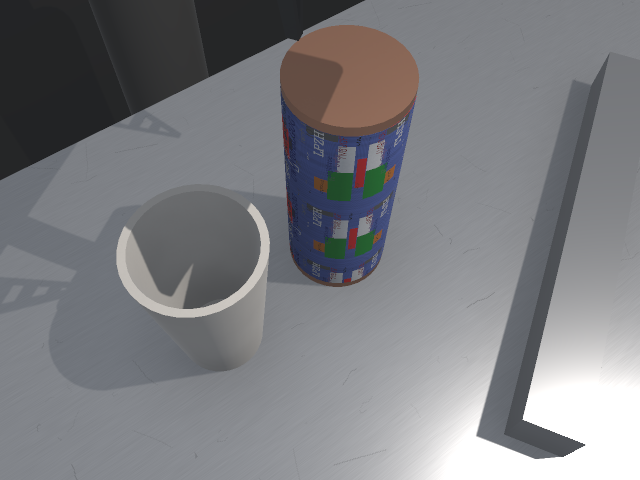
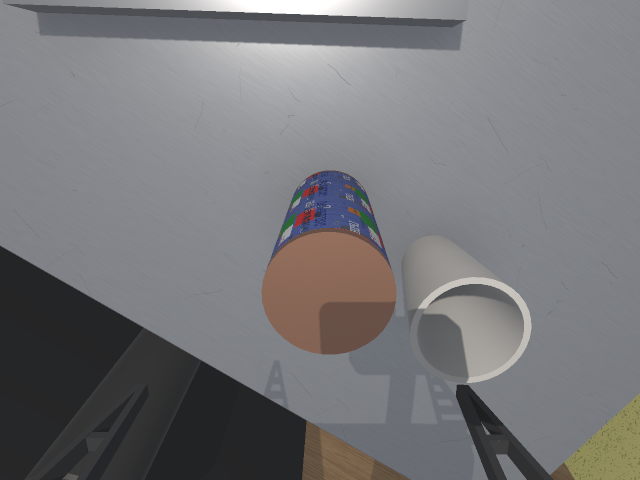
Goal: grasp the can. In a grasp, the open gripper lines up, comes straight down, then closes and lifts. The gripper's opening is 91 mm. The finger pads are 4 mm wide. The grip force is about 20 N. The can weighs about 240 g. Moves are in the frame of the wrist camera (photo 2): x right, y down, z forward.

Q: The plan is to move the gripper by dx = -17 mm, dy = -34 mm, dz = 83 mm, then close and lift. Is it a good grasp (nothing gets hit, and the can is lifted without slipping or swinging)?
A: No

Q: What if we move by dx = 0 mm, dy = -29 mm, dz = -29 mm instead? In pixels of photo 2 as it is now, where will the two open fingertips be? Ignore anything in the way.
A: (100, 306) and (494, 304)
